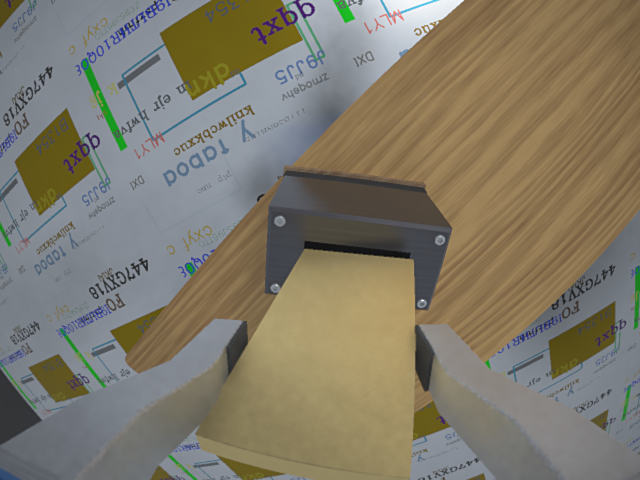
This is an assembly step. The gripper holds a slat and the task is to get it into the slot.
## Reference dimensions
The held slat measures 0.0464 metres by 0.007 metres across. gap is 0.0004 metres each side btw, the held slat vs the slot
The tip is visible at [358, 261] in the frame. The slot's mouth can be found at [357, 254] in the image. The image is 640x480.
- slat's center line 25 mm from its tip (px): [349, 292]
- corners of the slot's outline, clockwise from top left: [304, 240], [411, 252], [407, 268], [302, 256]
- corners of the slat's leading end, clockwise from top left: [304, 248], [413, 259], [411, 274], [305, 263]
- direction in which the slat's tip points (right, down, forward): [0.22, -0.39, 0.89]
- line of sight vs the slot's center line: 27.6°
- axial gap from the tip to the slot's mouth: 6.1 mm
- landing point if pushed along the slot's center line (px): [357, 254]
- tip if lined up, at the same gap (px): [358, 261]
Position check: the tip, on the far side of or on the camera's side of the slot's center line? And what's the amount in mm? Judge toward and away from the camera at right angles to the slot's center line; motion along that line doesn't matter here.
0.0 mm
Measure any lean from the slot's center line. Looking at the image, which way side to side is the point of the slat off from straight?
Right
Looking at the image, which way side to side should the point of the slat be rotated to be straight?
Left
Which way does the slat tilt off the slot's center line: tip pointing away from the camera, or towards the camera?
away
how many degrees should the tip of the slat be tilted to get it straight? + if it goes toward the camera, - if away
+2.2°
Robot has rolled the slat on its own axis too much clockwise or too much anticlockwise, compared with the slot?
anticlockwise
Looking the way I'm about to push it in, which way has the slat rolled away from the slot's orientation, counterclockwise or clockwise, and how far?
Counterclockwise, 6.0°.
